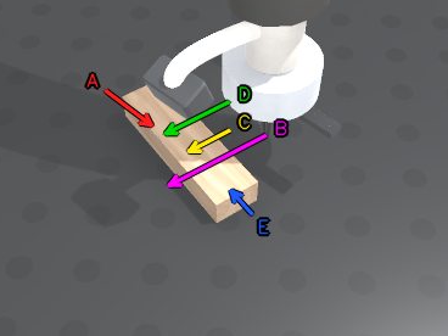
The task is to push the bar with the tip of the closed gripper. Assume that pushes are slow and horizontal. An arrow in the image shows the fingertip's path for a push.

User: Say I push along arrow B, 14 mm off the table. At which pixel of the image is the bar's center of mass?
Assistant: [187, 146]

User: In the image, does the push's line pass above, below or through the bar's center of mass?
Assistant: Below it

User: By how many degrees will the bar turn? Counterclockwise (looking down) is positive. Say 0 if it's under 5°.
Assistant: -40
